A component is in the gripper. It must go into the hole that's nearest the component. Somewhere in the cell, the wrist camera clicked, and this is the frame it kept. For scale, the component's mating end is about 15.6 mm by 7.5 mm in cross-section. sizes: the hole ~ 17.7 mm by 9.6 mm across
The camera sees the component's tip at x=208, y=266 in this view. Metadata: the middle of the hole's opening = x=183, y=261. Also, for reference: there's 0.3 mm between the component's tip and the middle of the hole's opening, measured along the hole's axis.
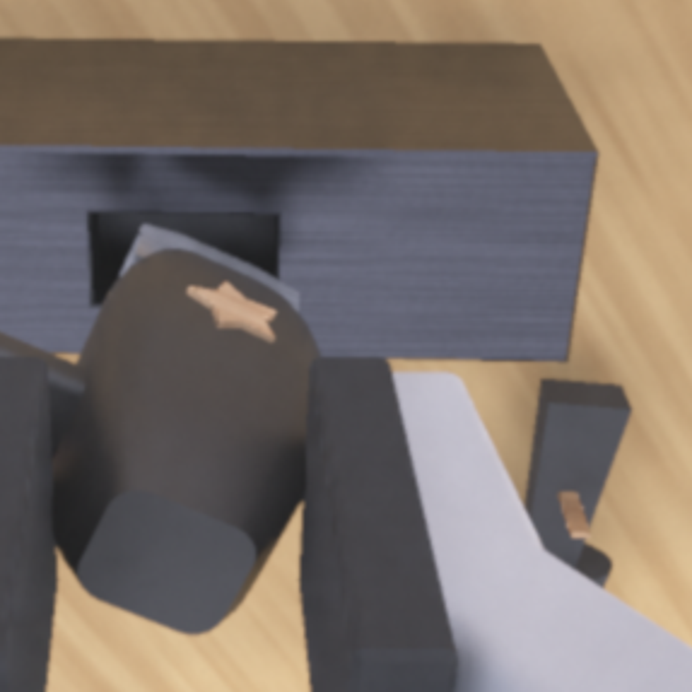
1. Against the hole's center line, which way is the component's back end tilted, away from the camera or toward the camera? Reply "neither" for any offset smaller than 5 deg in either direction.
neither
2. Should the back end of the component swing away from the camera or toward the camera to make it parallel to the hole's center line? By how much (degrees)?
Away, 1 deg
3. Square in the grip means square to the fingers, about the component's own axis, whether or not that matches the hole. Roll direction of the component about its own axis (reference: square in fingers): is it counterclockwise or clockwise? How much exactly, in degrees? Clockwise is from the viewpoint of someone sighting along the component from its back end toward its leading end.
Clockwise, 24 deg
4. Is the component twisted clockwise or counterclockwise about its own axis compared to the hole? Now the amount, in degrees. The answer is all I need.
Clockwise, 24 deg
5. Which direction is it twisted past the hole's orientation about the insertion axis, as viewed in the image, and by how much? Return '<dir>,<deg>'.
clockwise,24
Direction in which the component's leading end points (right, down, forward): [0.07, -0.52, 0.85]
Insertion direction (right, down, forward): [0.03, -0.54, 0.84]
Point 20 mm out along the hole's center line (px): x=176, y=358
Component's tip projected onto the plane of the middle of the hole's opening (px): x=209, y=265
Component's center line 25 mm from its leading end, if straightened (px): x=203, y=392
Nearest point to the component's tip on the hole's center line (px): x=183, y=263
